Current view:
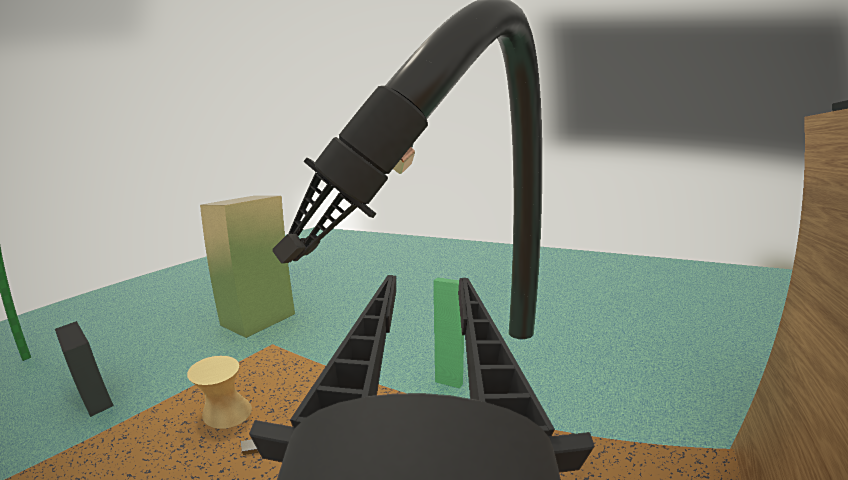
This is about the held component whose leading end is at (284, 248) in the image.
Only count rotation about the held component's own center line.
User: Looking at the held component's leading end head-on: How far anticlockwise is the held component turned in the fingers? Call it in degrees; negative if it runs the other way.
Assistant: -11
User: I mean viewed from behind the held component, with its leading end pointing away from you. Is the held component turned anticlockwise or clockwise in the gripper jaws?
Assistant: anticlockwise
